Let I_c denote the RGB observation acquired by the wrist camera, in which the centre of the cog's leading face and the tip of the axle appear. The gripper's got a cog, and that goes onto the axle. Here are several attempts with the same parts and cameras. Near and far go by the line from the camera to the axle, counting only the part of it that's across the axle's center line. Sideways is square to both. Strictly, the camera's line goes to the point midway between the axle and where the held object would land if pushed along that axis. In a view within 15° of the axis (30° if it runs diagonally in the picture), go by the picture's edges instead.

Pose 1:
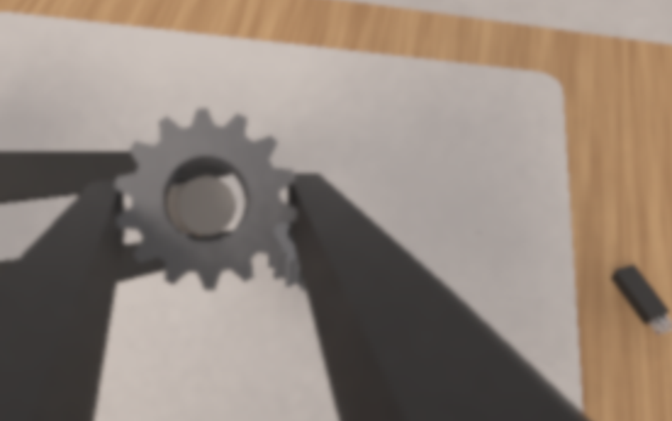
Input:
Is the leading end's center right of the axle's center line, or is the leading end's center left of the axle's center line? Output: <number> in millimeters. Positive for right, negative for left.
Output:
-4.3
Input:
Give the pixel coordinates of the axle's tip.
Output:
(207, 205)

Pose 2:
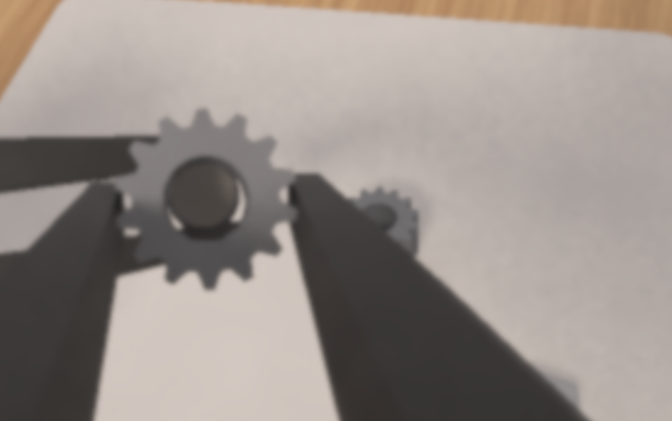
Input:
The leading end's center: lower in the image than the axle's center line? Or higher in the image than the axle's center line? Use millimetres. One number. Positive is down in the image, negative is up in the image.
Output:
1.5
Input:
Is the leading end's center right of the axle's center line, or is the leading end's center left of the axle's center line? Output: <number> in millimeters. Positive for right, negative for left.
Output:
0.5
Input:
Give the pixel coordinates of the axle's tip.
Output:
(203, 194)

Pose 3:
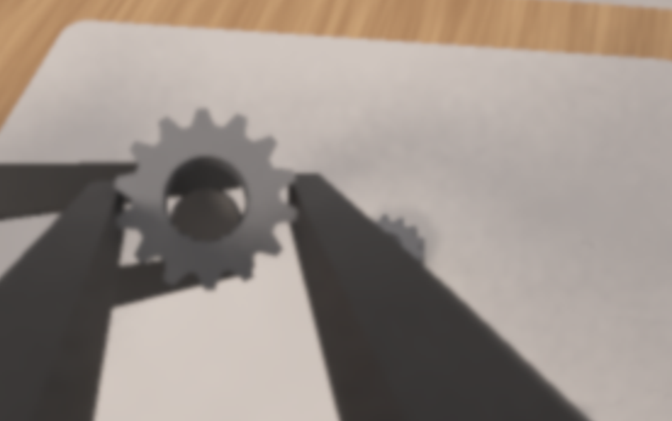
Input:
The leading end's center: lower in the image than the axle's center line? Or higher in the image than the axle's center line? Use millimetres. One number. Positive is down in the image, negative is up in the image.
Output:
-3.4
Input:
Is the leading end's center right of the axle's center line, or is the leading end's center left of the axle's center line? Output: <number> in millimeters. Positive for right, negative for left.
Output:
0.1
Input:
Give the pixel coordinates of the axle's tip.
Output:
(205, 221)

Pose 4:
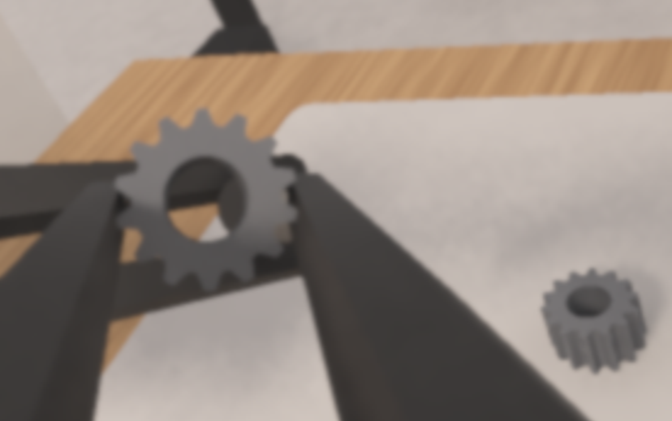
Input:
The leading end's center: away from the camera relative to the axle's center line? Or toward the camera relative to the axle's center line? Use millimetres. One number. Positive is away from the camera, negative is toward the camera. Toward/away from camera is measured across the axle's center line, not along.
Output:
5.0
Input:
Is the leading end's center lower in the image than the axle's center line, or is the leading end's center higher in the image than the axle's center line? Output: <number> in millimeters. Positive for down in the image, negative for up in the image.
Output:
2.9
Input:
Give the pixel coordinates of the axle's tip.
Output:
(248, 205)

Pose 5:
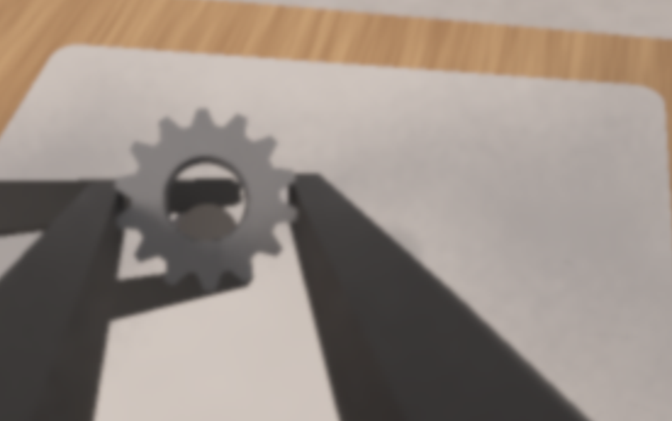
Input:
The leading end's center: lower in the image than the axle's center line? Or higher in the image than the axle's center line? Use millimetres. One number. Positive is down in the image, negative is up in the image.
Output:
-5.7
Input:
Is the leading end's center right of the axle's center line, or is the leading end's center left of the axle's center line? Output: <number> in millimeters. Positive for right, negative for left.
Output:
-0.6
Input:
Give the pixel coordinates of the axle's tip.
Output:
(207, 236)

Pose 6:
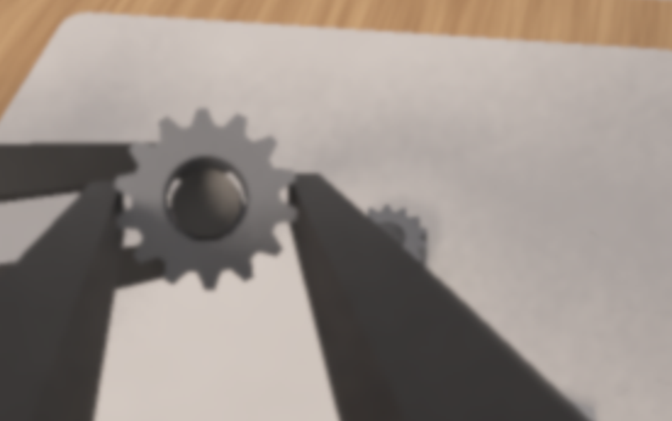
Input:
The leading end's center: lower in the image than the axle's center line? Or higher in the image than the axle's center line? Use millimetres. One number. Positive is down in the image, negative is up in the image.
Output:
0.0
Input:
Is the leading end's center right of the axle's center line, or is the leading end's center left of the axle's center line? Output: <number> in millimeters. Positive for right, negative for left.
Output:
0.0
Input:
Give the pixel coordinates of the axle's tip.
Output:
(206, 202)

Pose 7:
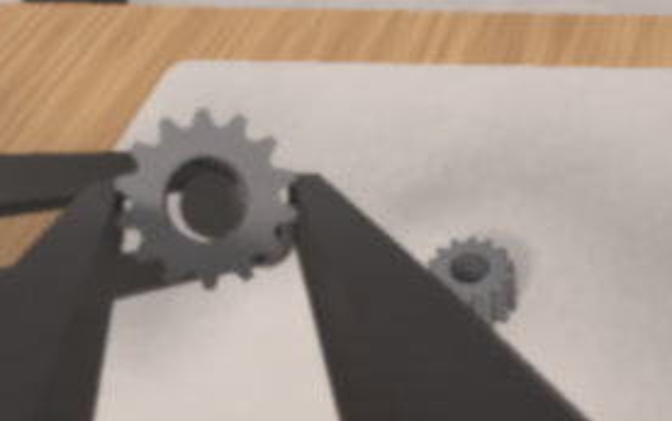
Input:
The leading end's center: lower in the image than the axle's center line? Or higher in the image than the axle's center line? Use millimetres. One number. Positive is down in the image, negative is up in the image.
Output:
0.0
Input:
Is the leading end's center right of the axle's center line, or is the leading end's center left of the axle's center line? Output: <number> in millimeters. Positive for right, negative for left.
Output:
-0.2
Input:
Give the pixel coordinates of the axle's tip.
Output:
(211, 204)

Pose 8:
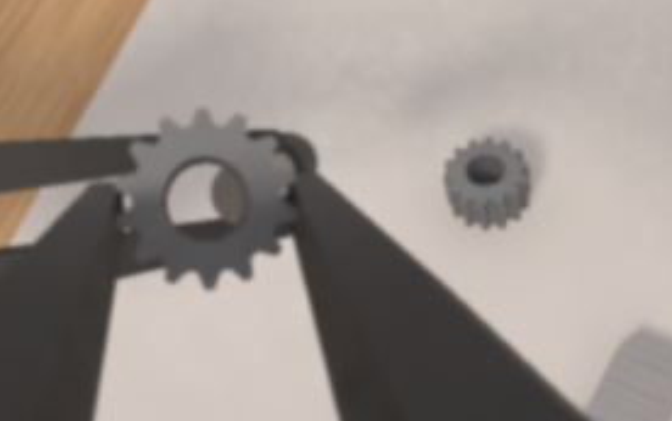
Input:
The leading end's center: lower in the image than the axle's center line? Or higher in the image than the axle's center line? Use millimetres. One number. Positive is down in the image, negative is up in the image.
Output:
0.2
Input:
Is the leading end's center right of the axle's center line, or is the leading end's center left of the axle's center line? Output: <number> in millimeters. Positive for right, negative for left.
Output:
-4.1
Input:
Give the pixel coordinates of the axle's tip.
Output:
(241, 193)
